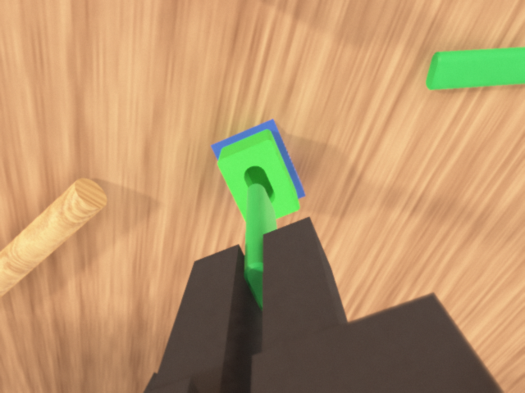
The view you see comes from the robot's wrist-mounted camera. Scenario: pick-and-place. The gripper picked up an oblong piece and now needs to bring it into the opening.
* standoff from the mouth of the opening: 12.2 mm
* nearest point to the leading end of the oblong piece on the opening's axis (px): [260, 200]

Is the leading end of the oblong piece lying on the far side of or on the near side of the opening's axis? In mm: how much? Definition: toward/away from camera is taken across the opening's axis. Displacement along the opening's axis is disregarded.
far side, 0.7 mm

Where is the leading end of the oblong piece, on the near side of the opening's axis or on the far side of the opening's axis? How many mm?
far side, 0.7 mm
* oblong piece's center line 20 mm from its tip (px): [262, 231]
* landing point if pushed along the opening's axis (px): [260, 188]
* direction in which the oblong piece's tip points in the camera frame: [-0.02, -0.36, 0.93]
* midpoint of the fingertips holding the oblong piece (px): [262, 260]
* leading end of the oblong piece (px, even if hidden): [261, 202]

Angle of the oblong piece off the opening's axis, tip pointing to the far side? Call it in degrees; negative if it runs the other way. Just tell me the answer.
0

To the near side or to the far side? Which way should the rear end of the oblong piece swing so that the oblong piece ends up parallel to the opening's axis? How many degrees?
0°
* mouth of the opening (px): [259, 186]
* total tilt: 0°
